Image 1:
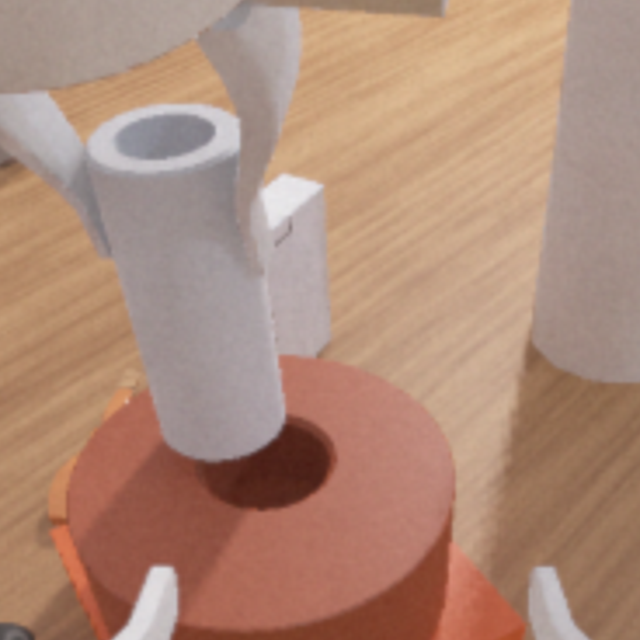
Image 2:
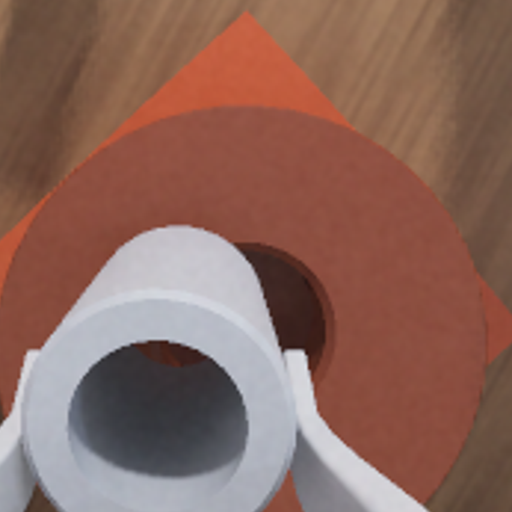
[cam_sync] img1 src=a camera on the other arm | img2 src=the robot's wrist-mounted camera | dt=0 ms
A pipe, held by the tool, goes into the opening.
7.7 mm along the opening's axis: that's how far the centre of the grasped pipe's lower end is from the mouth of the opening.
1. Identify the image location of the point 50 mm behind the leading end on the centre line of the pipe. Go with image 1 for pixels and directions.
(190, 261)

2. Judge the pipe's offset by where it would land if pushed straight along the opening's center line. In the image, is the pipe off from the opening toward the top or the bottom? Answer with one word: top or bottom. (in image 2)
top

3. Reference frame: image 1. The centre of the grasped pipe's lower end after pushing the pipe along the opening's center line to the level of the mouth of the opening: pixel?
(226, 437)

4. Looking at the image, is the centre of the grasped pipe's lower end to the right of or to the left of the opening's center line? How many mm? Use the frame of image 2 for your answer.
left, 13.9 mm

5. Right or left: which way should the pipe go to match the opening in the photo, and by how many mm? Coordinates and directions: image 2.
Right, 13.9 mm

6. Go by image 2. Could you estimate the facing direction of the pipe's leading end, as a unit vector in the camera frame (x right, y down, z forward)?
[0.03, -0.19, 0.98]

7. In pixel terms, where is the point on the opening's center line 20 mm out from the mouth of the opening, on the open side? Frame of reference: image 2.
(249, 356)

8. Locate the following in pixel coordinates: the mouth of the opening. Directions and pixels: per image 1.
(266, 459)

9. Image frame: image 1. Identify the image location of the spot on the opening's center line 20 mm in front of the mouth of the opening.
(259, 405)

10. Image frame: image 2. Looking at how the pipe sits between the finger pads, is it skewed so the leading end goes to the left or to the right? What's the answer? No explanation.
right

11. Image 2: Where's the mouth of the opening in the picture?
(243, 335)

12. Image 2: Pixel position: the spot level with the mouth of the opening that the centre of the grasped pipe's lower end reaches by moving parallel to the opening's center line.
(178, 305)

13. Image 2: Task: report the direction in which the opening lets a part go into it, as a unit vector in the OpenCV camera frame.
[0.00, -0.19, 0.98]

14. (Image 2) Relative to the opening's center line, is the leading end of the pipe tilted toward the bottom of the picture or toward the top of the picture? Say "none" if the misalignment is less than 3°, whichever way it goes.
none

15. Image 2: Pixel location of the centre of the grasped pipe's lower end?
(178, 312)

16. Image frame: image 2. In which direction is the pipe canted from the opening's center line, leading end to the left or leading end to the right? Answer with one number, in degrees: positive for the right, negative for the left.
2

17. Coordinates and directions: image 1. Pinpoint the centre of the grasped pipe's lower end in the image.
(223, 417)

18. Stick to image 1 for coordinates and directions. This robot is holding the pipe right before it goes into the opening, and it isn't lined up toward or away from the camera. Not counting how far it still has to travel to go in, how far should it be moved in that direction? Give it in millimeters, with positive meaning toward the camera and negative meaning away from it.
+11.5 mm

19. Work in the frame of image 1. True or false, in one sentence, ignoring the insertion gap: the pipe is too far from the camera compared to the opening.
True, it is too far from the camera.
